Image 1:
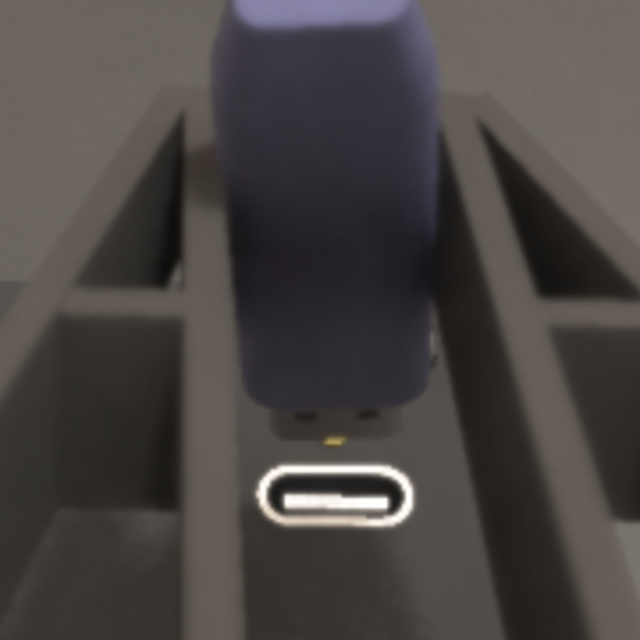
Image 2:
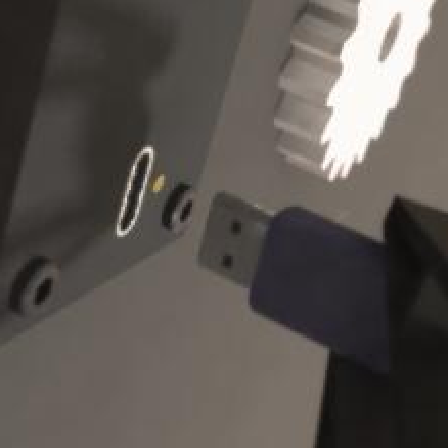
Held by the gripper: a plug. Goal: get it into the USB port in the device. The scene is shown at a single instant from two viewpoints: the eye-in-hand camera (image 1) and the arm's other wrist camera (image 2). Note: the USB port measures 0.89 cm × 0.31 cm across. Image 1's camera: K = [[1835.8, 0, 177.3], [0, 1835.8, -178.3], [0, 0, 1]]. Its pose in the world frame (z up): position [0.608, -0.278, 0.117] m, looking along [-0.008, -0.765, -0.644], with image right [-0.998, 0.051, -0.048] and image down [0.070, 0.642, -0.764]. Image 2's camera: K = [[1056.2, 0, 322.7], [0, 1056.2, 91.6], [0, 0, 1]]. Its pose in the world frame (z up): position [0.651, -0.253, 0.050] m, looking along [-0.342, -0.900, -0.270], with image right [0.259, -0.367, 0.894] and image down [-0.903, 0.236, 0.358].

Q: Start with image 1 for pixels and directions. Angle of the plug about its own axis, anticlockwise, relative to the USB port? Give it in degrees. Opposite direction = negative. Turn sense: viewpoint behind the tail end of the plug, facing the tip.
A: 2

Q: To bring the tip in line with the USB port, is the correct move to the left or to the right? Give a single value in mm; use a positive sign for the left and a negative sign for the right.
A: 0.0

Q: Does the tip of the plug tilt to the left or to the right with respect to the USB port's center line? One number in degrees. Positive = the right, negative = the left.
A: 1

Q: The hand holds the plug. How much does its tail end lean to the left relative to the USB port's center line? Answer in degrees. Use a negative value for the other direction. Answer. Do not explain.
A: 1

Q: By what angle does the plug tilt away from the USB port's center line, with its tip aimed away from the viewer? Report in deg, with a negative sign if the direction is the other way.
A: 5

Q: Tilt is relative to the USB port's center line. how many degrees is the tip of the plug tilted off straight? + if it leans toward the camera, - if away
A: -5°
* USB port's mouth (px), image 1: x=335, y=495
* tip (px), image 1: x=336, y=422
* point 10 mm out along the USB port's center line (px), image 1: x=336, y=408
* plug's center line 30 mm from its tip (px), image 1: x=325, y=131
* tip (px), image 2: x=209, y=227
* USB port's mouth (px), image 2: x=134, y=192
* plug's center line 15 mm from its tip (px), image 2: x=343, y=290
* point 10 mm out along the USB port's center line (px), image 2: x=220, y=231
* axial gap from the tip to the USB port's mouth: 8.9 mm
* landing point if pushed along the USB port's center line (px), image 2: x=133, y=192
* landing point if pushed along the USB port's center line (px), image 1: x=335, y=499
